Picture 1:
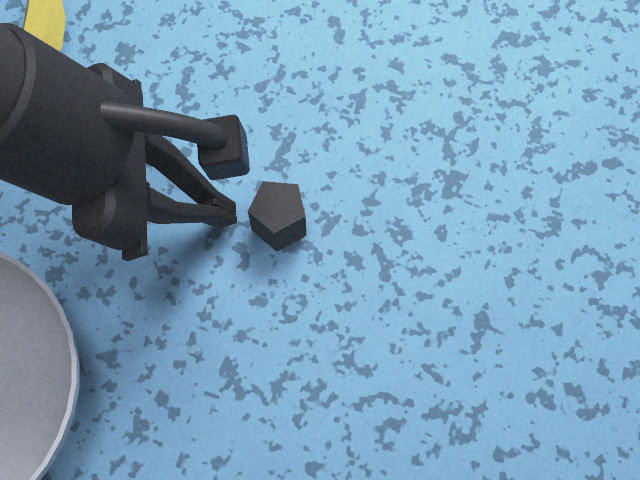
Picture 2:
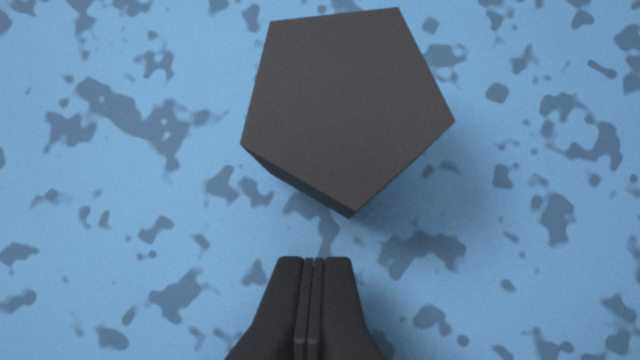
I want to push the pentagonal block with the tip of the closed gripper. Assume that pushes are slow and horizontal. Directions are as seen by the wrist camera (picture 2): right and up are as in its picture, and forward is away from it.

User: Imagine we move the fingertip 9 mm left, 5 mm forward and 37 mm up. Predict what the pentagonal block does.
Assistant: It slides, and turns clockwise by about 25° (seen from above).

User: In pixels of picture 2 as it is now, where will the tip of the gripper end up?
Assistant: (278, 128)
